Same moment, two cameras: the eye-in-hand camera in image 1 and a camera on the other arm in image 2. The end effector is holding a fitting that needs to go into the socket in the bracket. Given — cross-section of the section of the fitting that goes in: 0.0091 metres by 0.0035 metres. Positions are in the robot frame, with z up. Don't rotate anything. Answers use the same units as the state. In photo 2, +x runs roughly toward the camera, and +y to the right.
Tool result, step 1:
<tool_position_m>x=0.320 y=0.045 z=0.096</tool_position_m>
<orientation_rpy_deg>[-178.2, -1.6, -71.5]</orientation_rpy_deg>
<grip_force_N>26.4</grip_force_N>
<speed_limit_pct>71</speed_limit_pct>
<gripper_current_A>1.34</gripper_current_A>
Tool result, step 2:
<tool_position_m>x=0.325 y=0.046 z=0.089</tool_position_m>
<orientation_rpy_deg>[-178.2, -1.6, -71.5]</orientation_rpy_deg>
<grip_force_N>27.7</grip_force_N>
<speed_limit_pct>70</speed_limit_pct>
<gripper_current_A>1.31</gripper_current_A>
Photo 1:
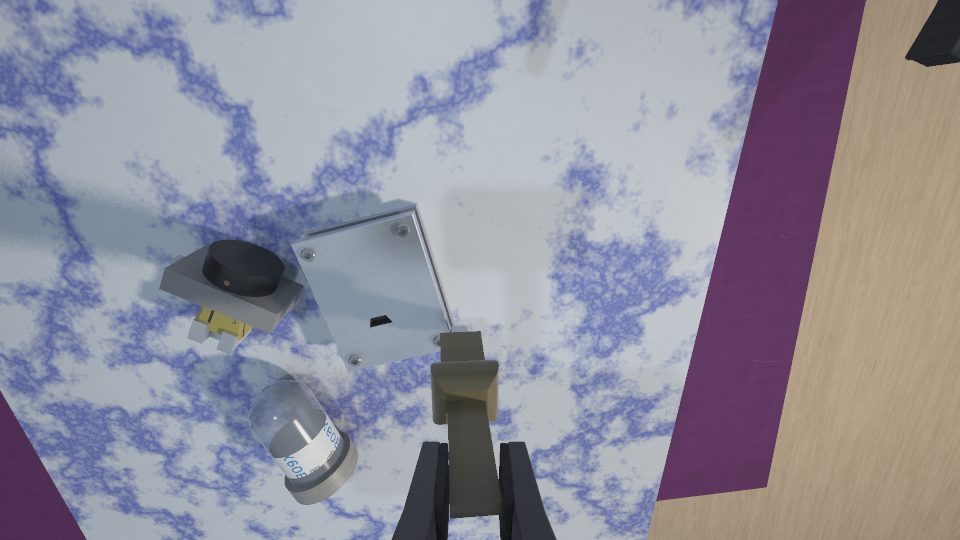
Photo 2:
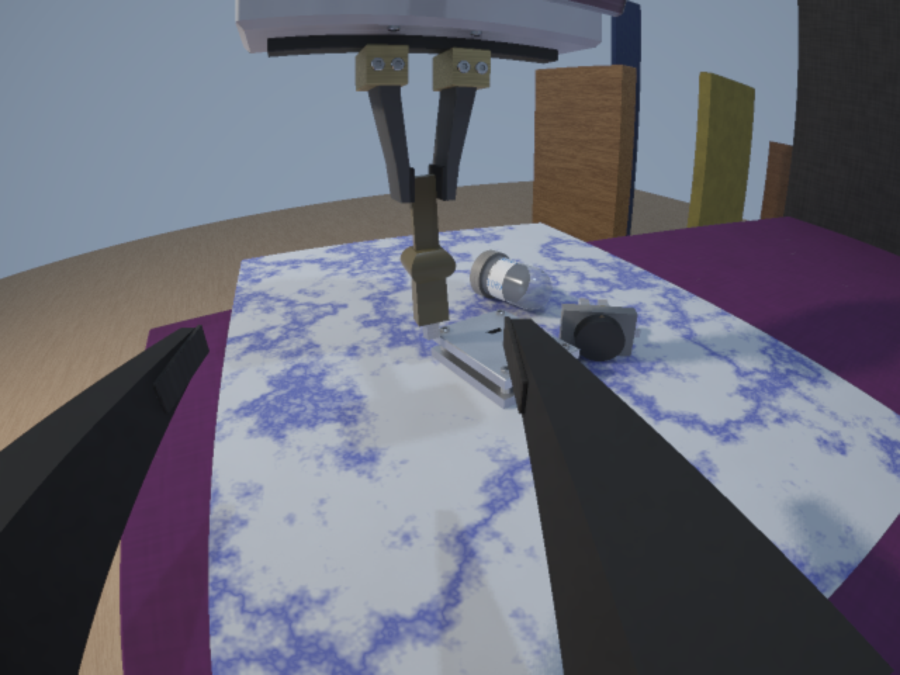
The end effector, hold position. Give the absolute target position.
x=0.325 y=0.046 z=0.089
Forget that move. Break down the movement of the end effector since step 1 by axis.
x=0.005 y=0.001 z=-0.007
